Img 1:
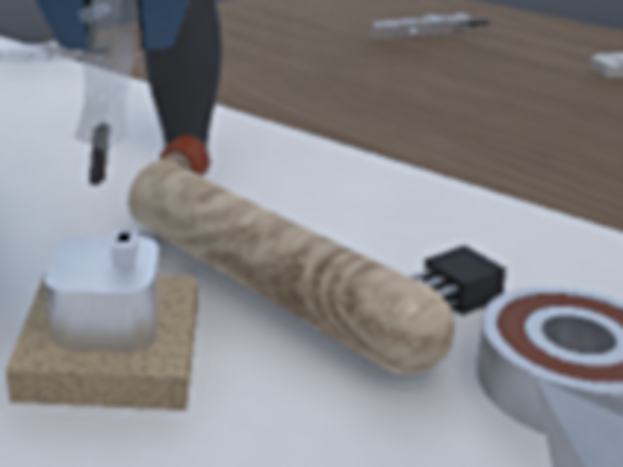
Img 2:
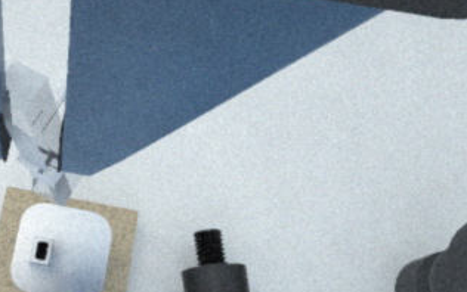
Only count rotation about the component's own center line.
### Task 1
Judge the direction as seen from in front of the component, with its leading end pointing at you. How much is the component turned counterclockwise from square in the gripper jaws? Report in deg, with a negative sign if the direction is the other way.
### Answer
+22
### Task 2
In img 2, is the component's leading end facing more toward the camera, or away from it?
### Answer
Away
